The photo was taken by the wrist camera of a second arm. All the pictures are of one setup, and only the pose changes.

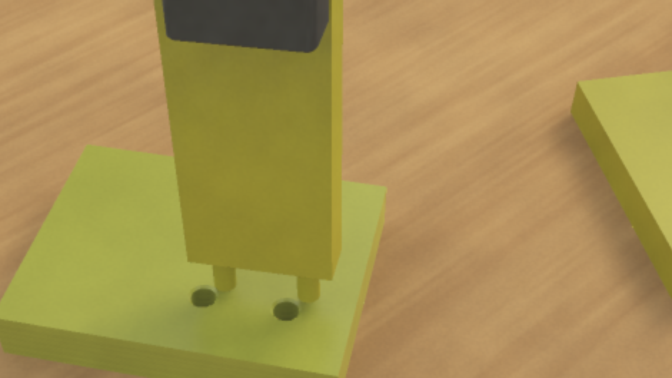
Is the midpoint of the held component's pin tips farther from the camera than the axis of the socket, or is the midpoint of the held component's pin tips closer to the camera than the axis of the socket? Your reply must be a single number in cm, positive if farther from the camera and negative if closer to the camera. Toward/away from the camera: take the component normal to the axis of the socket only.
0.16
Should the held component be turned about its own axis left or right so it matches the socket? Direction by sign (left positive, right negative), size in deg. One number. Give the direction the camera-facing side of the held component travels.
0
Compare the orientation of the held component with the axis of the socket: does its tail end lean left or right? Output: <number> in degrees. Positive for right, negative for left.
-1

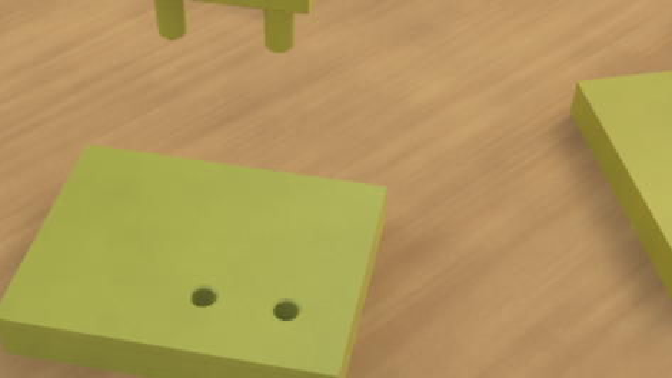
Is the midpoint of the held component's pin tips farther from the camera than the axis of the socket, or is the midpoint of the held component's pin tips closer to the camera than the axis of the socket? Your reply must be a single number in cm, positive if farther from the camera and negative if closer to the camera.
-0.01
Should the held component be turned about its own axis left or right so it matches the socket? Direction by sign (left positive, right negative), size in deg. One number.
0
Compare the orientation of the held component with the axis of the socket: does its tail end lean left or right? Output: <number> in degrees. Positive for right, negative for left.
0
